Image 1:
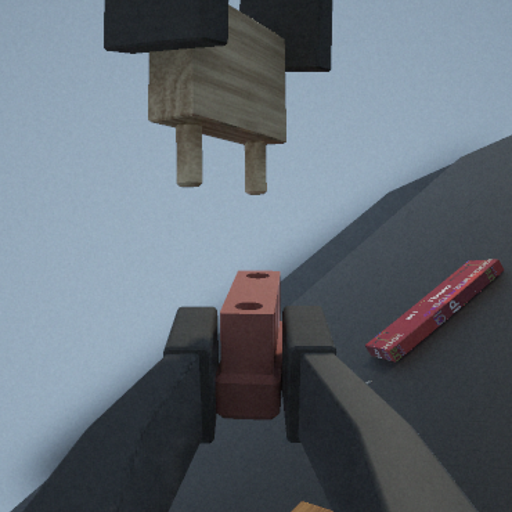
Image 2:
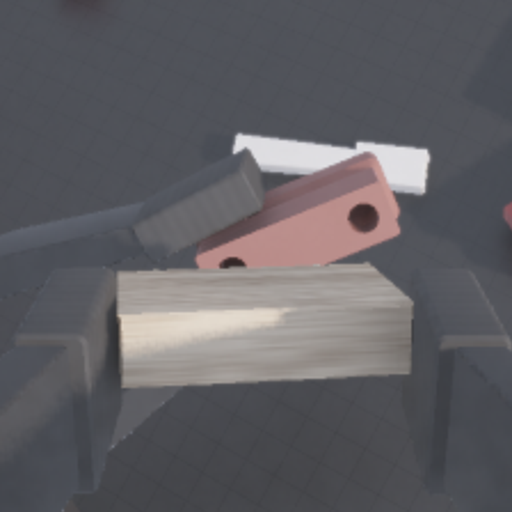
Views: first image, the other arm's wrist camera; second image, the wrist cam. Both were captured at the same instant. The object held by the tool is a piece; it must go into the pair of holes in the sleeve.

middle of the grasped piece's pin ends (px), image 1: [225, 190]
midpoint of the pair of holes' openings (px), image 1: [253, 289]
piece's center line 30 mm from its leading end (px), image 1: [224, 53]
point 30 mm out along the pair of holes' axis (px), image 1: [253, 160]
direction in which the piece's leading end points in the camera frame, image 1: [0.01, 0.99, 0.17]
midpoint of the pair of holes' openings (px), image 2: [297, 245]
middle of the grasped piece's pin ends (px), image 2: [235, 280]
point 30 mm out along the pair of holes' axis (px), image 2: [301, 297]
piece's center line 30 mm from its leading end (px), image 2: [260, 328]
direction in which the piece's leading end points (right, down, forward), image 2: [-0.14, -0.26, 0.96]
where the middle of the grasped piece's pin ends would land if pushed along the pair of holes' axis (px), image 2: [240, 240]
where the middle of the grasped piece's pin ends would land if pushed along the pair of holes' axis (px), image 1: [227, 300]
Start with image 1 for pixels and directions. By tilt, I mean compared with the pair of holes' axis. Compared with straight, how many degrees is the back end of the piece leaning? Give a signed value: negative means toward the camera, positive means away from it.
+10°
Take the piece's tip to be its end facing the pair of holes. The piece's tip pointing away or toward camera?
toward
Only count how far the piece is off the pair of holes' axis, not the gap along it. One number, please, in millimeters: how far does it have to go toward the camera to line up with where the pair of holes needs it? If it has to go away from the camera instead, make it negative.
-9.2 mm
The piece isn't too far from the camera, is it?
No, it isn't.
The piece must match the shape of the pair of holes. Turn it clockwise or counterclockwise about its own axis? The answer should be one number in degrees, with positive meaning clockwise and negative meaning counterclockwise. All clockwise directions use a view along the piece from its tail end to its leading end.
-23
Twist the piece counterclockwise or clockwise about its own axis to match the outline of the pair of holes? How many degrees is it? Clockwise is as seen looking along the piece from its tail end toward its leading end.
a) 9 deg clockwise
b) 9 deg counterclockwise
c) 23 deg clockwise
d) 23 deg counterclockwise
d
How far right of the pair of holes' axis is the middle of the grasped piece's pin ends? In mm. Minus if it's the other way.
-6.0
